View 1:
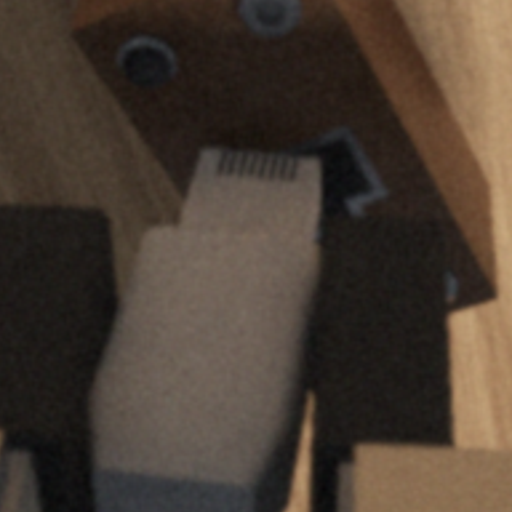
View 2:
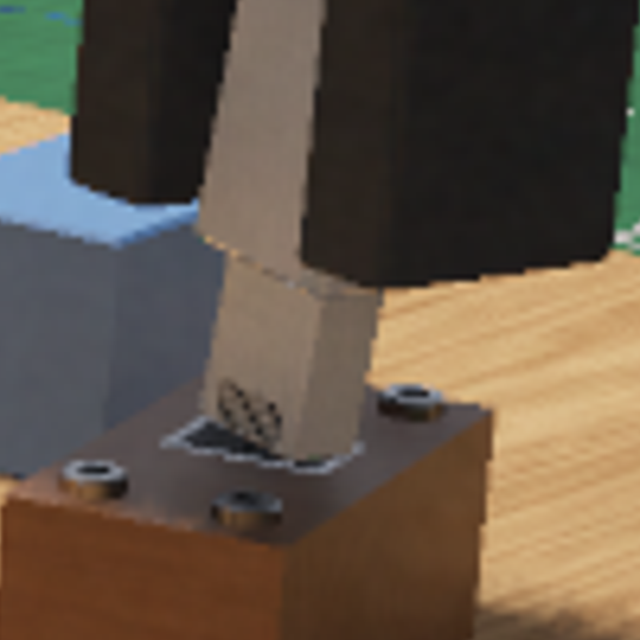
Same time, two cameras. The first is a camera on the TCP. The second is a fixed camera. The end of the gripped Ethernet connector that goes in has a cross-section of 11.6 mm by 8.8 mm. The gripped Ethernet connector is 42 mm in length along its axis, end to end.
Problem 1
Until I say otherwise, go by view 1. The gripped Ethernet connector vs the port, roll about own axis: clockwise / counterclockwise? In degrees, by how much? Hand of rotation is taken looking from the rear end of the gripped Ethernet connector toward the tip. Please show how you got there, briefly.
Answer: Across its tip, its midline runs from (204, 173) to (320, 184)
Matched to the port, that would run from (212, 194) to (314, 162)
So it's rolled about 28° clockwise
So: clockwise, 28°

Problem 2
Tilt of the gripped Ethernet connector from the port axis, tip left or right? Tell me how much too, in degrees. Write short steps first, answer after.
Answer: Tip at (262, 178)
30 mm back along its center line: (204, 401)
If it were straight, that would be at (237, 393)
The difference has a component of 31.8 px left
At about 11.91 px/mm, that's 31.8 / 11.91 = 2.7 mm
Its rear end leans asin(2.7 / 30) = 5° that way, so its tip points right
So: right, 5°

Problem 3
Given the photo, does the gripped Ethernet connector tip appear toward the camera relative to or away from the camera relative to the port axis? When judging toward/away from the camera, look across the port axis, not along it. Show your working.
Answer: View 1: tip at (262, 178), port at (303, 184)
View 2: tip at (275, 435), port at (261, 446)
Let g be the gap along the axis, d the offset away from view 1's camera, and s the offset to the right in view 1
s ≈ -4.2 mm
In view 1 it looks -0.2 mm out along the axis: 0.6 g + 0.8 d + 0.02 s = -0.2
In view 2 it looks 1.0 mm out along the axis: 0.96 g + 0.17 d + 0.22 s = 1.0
Solving: g = 2.3 mm, d = -1.9 mm
So: toward

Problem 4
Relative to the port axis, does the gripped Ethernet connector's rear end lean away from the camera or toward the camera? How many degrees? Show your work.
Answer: Tip at (262, 178)
30 mm back along its center line: (204, 401)
If it were straight, that would be at (237, 393)
The difference has a component of 12.4 px away from the camera
At about 8.38 px/mm, that's 12.4 / 8.38 = 1.5 mm
Its rear end leans asin(1.5 / 30) = 3° that way, so its tip points toward the camera
So: away, 3°
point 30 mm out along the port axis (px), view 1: (286, 394)
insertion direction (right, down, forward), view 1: [0.06, -0.66, 0.74]
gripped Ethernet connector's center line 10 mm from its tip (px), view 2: (297, 319)
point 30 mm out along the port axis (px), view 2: (294, 91)
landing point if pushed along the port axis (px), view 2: (272, 462)
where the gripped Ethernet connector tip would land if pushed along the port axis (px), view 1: (263, 164)

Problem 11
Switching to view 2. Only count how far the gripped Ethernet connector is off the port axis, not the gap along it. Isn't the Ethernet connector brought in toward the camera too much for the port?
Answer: Yes

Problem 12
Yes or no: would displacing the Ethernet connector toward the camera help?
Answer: No

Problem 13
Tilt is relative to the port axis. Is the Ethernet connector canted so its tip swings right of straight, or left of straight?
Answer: Left

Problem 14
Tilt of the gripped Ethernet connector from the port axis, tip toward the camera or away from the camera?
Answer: away
